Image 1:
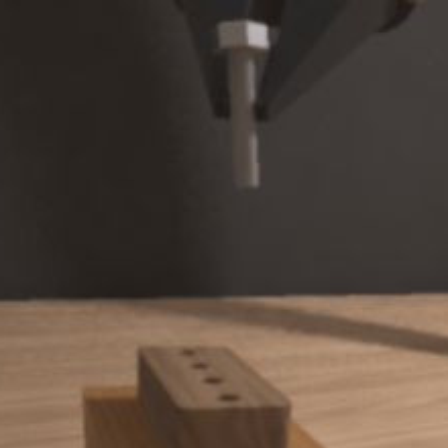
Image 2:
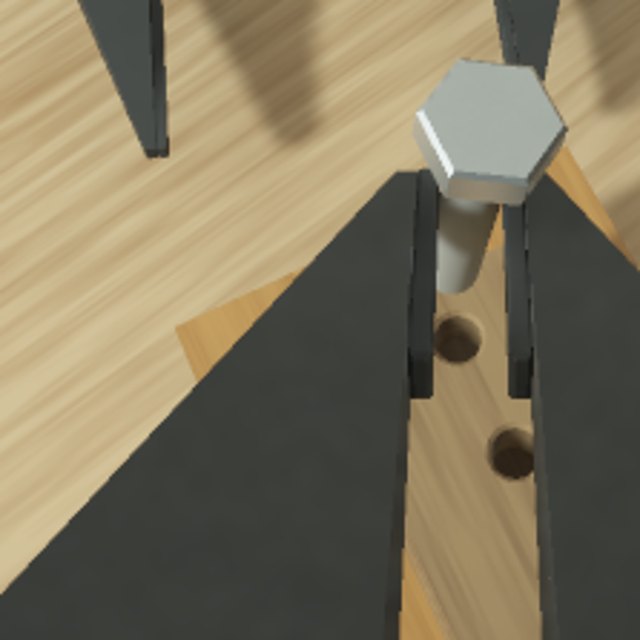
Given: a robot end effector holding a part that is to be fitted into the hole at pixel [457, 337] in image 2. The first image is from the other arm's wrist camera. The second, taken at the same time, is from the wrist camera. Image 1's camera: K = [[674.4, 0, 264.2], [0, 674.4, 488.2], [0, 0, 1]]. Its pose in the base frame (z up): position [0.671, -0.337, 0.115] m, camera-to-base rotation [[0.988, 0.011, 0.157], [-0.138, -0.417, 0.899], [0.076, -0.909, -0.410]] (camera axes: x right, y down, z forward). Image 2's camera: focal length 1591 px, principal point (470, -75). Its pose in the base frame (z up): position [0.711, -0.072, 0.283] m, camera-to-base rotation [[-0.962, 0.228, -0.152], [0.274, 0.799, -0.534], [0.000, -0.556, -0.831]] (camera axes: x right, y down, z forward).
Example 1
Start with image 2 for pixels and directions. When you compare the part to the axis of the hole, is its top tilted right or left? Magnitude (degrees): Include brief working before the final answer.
Tip at (450, 267)
30 mm back along its center line: (484, 149)
If it were straight, that would be at (447, 148)
The difference has a component of 36.9 px right
At about 10.45 px/mm, that's 36.9 / 10.45 = 3.5 mm
Its top leans asin(3.5 / 30) = 7° that way, so its tip points left
Final answer: Right, 7°

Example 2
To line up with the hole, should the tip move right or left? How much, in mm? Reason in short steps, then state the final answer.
Tip at (450, 267), hole at (457, 337)
Gap along the axis ≈ 56.1 mm
Pushed straight in, it lands at (454, 417)
Its miss has a component of 4.8 px left
Scale that way ≈ 7.01 px/mm
Offset = 4.8 / 7.01 = 0.7 mm
Final answer: Right, 0.7 mm

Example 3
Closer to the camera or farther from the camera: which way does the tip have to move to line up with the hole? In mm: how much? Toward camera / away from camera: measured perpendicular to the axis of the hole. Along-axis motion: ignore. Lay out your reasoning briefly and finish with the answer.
Image 2: tip at (450, 267), hole at (457, 337)
Image 1: tip at (246, 186), hole at (226, 397)
Let g be the gap along the axis, d the offset away from image 2's camera, and s the offset to the right in image 2
s ≈ -0.7 mm
In image 2 it looks 7.6 mm out along the axis: 0.33 g + 0.94 d = 7.6
In image 1 it looks 57.0 mm out along the axis: 0.96 g - 0.28 d + 0.04 s = 57.0
Solving: g = 56.0 mm, d = -11.6 mm
Final answer: Farther, 11.6 mm
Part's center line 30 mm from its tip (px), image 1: (240, 57)
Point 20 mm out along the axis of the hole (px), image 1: (230, 327)
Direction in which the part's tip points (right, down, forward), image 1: [0.04, 0.92, 0.40]
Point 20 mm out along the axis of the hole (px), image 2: (456, 287)
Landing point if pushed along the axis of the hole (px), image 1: (234, 386)

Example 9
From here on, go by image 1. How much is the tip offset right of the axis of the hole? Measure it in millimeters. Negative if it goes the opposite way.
2.3

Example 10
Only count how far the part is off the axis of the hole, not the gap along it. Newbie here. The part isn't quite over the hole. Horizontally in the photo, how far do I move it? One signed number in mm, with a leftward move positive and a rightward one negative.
+2.3 mm
